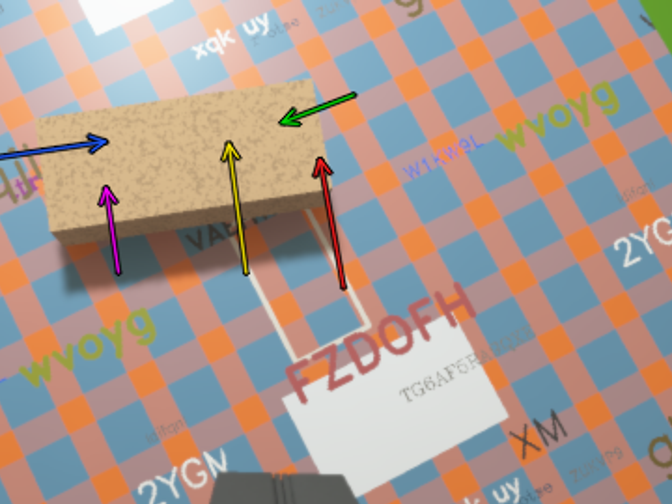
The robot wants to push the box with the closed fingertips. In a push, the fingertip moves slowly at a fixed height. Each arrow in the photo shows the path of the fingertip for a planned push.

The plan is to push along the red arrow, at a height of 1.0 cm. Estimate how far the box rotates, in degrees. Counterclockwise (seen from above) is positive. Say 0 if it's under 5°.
20
